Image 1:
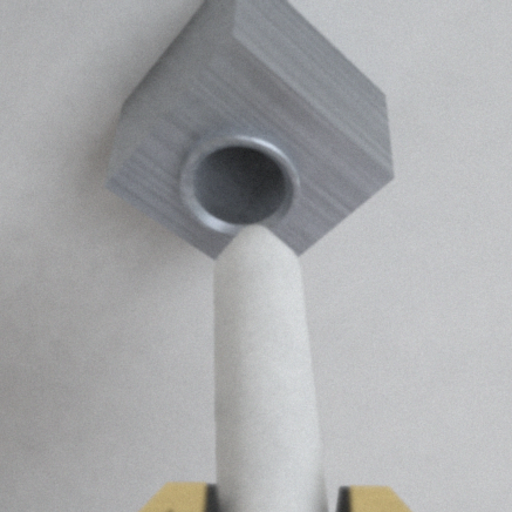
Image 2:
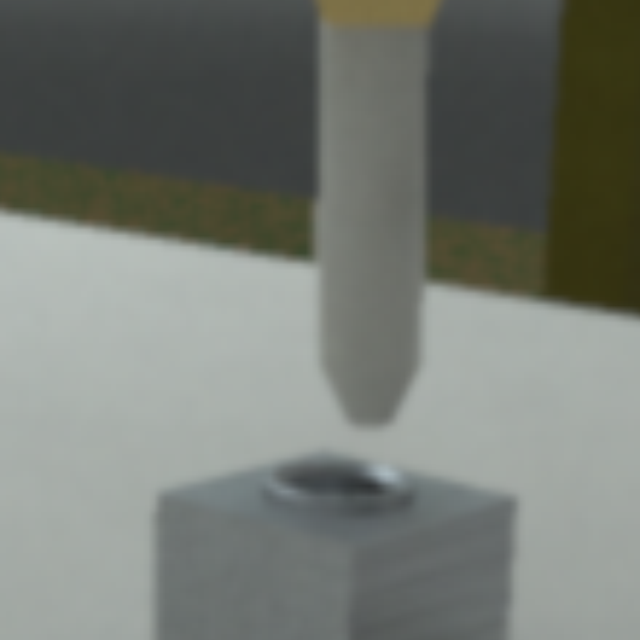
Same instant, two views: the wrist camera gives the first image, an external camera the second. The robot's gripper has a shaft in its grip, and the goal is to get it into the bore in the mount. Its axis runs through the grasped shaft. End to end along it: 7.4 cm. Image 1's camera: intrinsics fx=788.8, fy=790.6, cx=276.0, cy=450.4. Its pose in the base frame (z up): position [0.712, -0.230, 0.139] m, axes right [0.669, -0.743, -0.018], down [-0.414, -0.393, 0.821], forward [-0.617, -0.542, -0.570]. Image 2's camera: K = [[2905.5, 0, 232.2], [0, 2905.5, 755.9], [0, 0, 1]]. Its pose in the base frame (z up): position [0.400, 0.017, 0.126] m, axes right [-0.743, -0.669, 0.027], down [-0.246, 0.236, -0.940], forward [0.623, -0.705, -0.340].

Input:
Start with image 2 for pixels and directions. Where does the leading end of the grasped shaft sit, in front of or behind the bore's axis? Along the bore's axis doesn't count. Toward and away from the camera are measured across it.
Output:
behind
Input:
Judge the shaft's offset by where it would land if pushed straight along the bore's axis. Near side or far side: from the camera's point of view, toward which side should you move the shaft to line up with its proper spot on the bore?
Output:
Near side
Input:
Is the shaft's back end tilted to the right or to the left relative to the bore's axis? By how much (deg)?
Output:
left, 2°
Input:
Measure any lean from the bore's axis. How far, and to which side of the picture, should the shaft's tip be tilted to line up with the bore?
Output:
2° to the left
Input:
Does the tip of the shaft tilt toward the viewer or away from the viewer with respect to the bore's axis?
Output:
toward
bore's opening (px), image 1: (239, 192)
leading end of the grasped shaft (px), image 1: (254, 239)
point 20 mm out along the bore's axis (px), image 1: (233, 274)
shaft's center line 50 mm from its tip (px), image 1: (270, 488)
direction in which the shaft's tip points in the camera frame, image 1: [-0.06, -0.80, 0.60]
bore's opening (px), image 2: (338, 478)
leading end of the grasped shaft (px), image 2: (369, 423)
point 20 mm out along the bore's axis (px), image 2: (344, 333)
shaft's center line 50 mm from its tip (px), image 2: (372, 45)
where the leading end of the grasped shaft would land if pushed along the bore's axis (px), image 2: (367, 474)
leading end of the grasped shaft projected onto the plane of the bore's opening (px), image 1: (256, 212)
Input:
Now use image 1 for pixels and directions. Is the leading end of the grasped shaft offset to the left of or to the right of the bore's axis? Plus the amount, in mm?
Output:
right, 3.1 mm
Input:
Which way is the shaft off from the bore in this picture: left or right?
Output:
right
